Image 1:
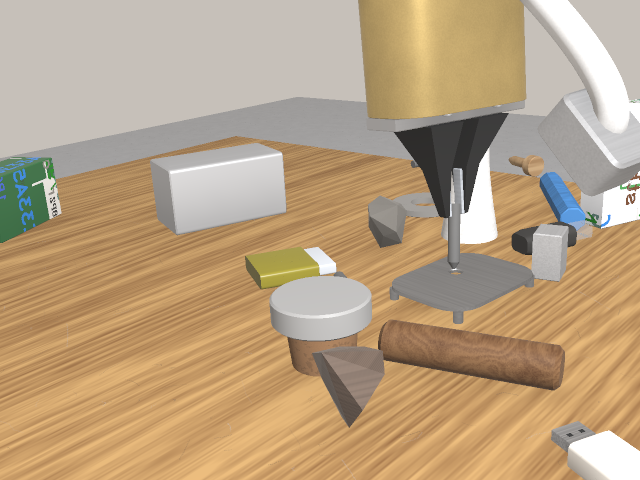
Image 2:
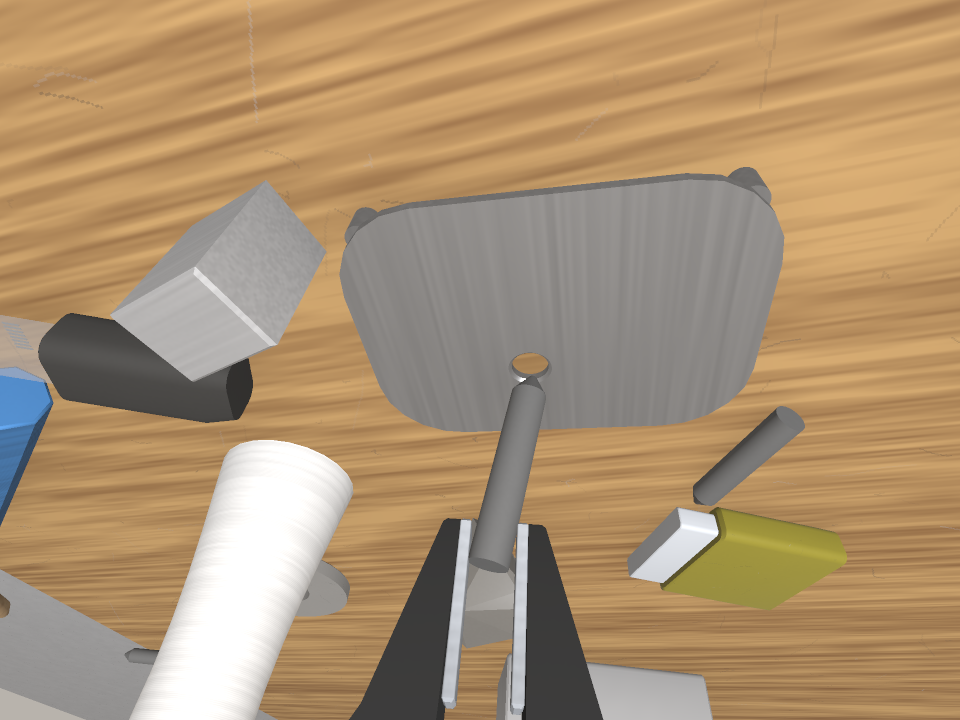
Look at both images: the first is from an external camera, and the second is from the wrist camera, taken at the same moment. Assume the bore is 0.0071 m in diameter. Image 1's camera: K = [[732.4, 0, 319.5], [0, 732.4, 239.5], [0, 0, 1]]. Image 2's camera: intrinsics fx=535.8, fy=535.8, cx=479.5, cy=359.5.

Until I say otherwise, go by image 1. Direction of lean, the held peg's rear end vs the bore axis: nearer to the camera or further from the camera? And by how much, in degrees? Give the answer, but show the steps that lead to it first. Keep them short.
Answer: Leading end at x=453, y=268
30 mm back along its center line: x=454, y=214
If it were straight, that would be at x=454, y=216
The difference has a component of 4.3 px further from the camera
At about 0.56 px/mm, that's 4.3 / 0.56 = 7.7 mm
Its rear end leans asin(7.7 / 30) = 15° that way, so its leading end points nearer to the camera
Answer: 15 degrees further

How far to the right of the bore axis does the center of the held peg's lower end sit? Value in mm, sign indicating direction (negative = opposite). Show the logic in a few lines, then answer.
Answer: Leading end at x=453, y=268, bore at x=455, y=271
Gap along the axis ≈ 1.4 mm
Pushed straight in, it lands at x=453, y=271
Its miss has a component of 2.2 px to the left
Scale that way ≈ 1.86 px/mm
Offset = 2.2 / 1.86 = 1.2 mm
Answer: -1.2
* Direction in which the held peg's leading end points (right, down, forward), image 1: [0.01, 1.00, 0.08]
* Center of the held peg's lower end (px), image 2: x=533, y=377
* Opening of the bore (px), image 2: x=530, y=368
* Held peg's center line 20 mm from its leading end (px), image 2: x=510, y=472
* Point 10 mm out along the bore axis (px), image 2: x=529, y=407
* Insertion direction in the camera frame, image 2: [0.08, -0.69, 0.72]
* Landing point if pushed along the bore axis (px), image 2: x=533, y=372

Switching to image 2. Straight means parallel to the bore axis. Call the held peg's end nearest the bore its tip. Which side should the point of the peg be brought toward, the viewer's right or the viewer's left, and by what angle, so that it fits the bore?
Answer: The viewer's left, 11°

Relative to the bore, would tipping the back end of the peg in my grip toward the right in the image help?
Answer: Yes
